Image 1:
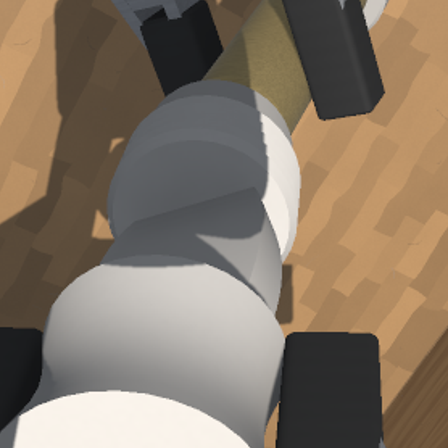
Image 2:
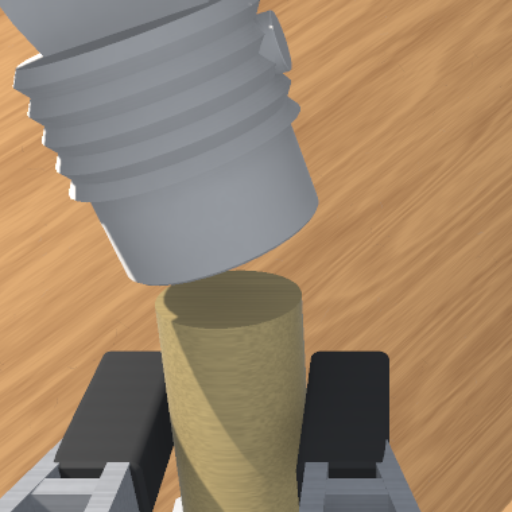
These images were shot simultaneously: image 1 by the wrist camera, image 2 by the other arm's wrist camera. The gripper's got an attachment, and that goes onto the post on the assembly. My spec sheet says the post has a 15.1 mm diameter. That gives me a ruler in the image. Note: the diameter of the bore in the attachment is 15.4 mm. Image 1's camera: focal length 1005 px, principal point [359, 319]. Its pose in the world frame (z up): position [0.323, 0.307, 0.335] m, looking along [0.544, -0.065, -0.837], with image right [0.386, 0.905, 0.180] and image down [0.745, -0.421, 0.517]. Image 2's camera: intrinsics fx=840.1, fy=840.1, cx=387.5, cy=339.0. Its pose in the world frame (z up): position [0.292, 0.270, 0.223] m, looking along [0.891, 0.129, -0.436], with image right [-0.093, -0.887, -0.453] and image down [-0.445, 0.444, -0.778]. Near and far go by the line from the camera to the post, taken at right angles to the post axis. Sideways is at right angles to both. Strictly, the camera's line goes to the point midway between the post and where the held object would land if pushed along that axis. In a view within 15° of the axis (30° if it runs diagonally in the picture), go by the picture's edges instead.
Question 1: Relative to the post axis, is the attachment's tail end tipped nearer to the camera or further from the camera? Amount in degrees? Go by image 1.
nearer, 15°
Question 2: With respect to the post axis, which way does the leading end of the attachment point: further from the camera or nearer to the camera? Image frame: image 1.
further
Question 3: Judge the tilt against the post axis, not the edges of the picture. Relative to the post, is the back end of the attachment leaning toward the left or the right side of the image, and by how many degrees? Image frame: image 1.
Toward the right side, 8 degrees
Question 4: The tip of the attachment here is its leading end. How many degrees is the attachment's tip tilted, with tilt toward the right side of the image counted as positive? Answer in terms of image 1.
-8°
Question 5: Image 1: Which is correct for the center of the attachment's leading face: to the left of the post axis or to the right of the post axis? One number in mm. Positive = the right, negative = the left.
0.0
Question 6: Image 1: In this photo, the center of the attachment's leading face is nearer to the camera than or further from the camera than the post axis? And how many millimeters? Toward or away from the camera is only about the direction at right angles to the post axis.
0.0 mm
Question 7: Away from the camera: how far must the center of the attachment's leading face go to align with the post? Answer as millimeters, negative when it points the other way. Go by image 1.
0.0
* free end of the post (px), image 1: [236, 124]
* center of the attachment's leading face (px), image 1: [219, 149]
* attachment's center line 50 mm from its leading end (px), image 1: [166, 362]
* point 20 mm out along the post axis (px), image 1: [184, 203]
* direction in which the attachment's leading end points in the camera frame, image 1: [-0.01, -0.56, 0.83]
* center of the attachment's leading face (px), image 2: [223, 235]
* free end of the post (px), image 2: [229, 297]
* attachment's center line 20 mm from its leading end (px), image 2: [137, 36]
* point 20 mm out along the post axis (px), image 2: [211, 102]
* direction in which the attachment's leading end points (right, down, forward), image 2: [0.29, 0.83, 0.48]
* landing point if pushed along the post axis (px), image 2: [229, 297]
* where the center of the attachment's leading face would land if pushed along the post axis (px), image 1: [236, 124]
